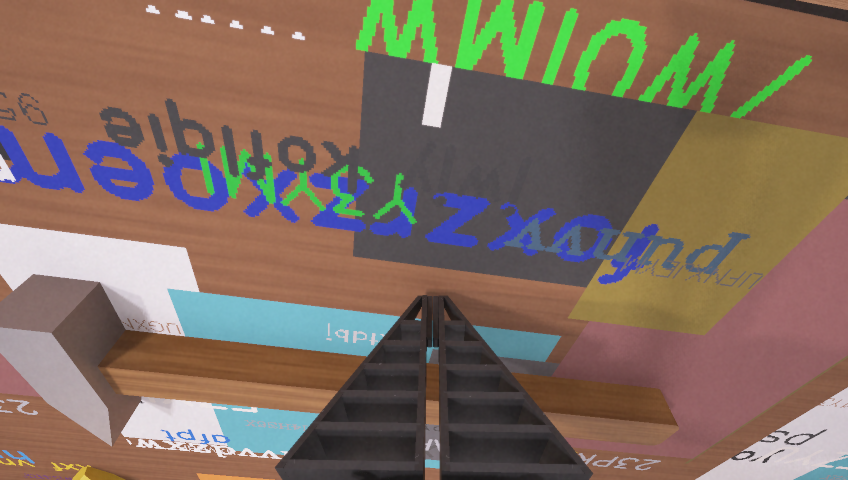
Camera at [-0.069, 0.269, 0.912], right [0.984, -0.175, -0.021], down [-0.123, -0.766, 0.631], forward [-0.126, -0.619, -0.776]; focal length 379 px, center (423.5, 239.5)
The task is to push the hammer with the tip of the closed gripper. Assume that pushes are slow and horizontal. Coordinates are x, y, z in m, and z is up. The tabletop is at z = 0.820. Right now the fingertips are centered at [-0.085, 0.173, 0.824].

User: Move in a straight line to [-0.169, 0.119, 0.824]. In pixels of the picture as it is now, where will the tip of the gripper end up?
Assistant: [271, 397]

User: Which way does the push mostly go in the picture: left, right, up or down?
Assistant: left

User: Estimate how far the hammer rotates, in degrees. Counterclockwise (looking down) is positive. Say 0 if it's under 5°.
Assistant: -35
